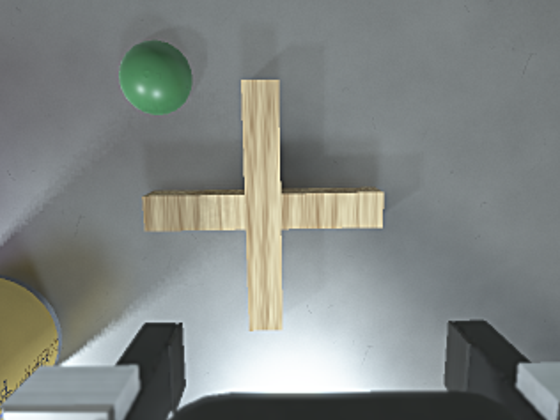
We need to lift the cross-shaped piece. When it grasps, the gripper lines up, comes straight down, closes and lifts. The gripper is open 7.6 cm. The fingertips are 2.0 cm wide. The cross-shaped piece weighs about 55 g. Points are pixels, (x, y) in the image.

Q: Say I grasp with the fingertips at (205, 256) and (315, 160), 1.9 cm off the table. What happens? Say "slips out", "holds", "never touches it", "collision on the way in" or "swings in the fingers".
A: holds
